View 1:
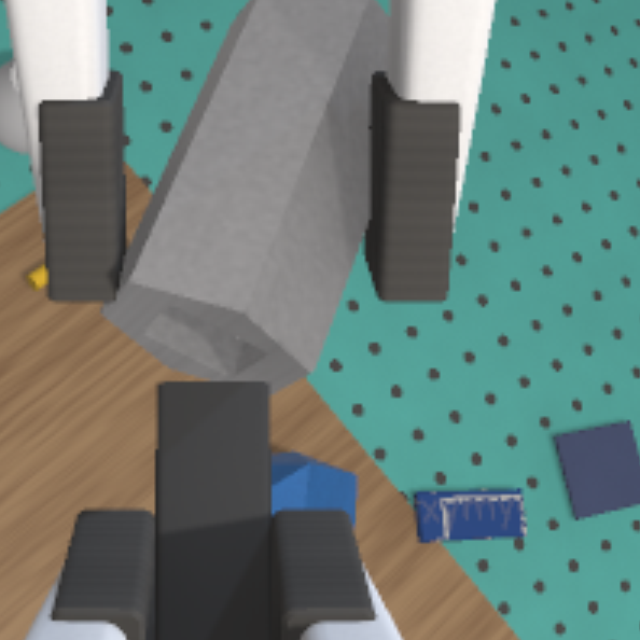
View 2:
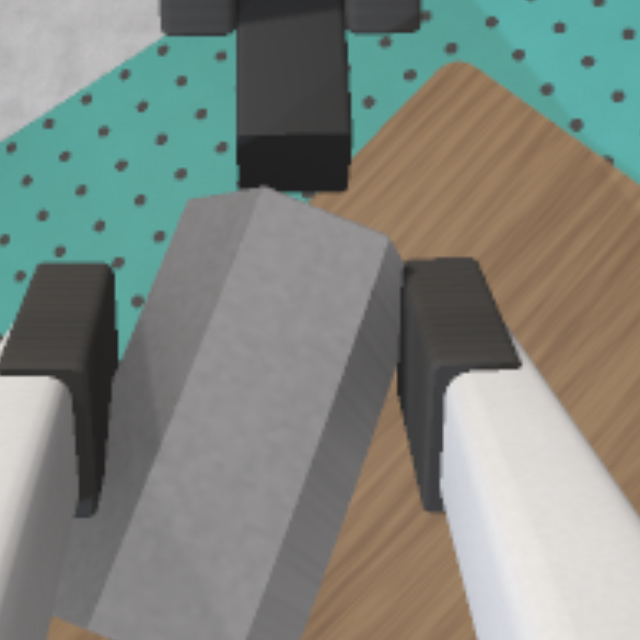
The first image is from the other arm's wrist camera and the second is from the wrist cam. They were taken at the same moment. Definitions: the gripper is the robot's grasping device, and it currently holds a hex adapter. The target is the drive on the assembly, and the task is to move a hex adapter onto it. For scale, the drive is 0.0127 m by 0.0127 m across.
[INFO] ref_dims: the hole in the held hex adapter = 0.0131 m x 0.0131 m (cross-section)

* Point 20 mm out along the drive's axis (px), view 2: (298, 329)
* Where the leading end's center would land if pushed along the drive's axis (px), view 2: (303, 186)
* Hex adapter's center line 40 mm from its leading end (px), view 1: (308, 86)
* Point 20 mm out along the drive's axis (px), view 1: (213, 233)
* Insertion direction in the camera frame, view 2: [-0.01, -0.81, 0.59]
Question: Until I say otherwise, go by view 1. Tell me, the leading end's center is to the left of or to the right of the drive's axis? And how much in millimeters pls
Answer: Left, 1.2 mm
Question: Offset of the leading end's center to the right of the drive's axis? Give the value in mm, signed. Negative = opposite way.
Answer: -1.2
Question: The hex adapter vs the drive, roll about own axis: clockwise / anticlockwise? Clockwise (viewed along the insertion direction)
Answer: Anticlockwise
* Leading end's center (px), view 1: (203, 342)
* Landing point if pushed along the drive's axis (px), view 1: (202, 403)
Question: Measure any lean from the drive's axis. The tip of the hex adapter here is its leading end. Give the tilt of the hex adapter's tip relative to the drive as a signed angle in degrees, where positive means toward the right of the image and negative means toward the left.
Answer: -21°
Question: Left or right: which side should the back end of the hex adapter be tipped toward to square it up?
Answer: Left
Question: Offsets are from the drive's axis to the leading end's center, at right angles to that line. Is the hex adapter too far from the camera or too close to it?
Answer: Too far from the camera, by 4.8 mm.
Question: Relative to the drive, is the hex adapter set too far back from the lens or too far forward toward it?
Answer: Too far back from the lens, 4.8 mm.
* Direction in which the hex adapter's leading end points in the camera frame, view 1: [-0.35, 0.86, -0.37]
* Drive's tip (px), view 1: (213, 395)
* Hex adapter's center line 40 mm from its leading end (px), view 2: (177, 582)
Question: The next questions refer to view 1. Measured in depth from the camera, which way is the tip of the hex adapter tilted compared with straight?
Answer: Toward the camera
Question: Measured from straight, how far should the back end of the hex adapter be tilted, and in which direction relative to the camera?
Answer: 7°, toward the camera
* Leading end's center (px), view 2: (305, 244)
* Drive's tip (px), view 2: (293, 164)
